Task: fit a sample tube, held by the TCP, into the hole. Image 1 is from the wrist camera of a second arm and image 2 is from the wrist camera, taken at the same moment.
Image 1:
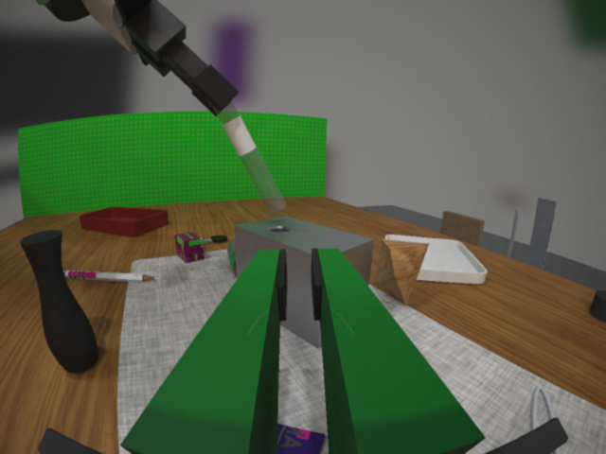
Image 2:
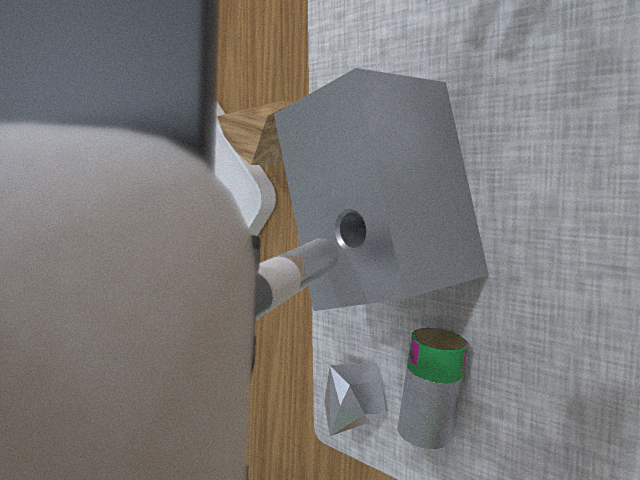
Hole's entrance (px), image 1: (279, 228)
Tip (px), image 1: (278, 209)
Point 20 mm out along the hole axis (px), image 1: (279, 201)
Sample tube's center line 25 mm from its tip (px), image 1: (263, 181)
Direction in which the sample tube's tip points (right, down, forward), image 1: [0.41, 0.79, 0.45]
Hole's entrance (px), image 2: (350, 230)
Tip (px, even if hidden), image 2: (322, 254)
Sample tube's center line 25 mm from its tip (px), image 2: (303, 265)
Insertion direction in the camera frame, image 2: [0.72, -0.10, 0.68]
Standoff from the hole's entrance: 13 mm
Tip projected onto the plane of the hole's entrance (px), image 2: (344, 251)
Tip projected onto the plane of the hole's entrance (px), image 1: (278, 225)
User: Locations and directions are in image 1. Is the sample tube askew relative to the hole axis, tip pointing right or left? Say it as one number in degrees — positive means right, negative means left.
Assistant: 27
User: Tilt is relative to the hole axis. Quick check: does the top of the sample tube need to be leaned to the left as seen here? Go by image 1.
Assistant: No.
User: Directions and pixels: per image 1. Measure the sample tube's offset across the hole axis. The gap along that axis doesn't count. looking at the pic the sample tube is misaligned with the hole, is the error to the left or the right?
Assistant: to the left
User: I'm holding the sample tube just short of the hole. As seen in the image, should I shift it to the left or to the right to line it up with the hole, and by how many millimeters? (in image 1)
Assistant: To the right, 1 mm
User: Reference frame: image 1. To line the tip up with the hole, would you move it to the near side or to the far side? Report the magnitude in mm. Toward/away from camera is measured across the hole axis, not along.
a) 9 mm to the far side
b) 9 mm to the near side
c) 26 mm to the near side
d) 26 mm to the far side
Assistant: b
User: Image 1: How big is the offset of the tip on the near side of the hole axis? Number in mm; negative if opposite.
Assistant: -9
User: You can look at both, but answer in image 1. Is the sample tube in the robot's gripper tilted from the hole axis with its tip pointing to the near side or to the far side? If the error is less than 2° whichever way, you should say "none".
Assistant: Far side
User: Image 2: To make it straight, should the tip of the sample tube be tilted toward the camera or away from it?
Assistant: The tip should be tilted 30° toward the camera.
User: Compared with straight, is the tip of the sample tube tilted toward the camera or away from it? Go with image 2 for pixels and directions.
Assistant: The tip is tilted 30° away from the camera.
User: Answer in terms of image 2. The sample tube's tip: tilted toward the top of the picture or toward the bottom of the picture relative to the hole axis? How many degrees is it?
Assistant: 5° up
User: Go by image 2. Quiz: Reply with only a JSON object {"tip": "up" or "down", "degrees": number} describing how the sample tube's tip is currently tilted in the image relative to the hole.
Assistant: {"tip": "up", "degrees": 5}
